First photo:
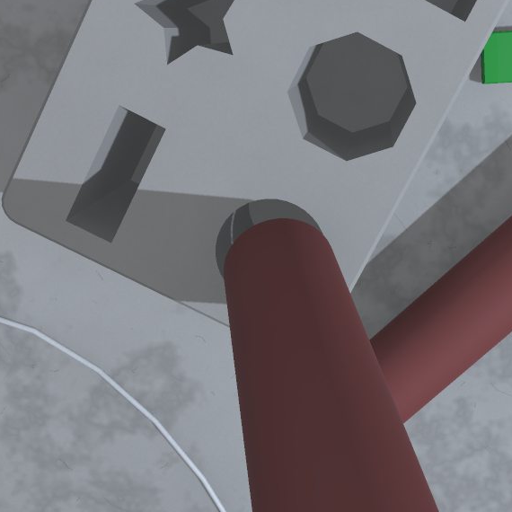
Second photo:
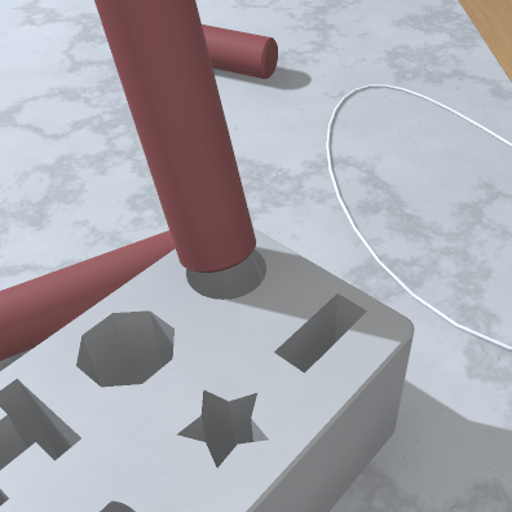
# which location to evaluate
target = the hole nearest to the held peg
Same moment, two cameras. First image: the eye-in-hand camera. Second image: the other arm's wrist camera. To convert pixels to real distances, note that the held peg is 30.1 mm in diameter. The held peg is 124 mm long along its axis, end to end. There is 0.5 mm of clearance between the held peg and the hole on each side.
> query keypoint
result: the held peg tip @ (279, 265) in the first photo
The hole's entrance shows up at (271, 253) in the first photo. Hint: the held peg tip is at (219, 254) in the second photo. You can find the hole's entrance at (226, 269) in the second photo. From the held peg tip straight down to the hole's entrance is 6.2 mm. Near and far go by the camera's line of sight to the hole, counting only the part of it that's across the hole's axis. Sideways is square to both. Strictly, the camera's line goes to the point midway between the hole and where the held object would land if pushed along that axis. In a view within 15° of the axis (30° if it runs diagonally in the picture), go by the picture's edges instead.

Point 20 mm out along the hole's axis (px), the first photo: (261, 275)
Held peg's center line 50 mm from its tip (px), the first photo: (307, 373)
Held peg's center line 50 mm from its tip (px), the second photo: (183, 131)
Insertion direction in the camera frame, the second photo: [-0.02, 0.71, 0.70]
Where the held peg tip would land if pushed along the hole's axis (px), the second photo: (220, 265)
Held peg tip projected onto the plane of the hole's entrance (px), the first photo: (281, 259)
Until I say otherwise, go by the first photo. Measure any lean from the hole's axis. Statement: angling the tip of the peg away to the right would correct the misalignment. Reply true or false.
true
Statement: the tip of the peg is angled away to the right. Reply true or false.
false
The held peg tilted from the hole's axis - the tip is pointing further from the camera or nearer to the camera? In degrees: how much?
Nearer, 5°
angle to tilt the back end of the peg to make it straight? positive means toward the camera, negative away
+5°
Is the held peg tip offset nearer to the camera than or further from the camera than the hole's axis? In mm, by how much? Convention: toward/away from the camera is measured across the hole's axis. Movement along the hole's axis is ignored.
Further, 0.4 mm
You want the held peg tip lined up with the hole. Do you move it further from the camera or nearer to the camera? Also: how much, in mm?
Nearer, 0.4 mm
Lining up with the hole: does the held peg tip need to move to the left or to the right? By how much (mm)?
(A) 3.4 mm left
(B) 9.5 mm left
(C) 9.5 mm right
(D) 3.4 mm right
A
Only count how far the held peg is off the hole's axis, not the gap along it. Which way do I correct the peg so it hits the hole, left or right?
left
